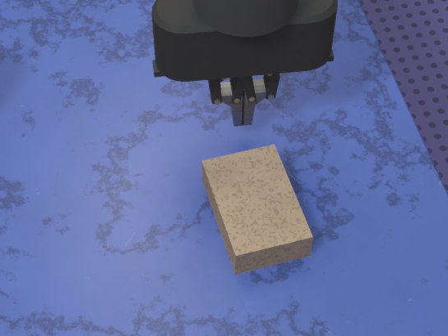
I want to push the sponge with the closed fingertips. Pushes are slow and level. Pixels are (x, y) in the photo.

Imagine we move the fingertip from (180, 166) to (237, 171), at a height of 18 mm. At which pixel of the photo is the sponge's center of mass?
(255, 207)

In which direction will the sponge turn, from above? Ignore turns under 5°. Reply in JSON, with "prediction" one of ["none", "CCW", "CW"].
{"prediction": "CW"}
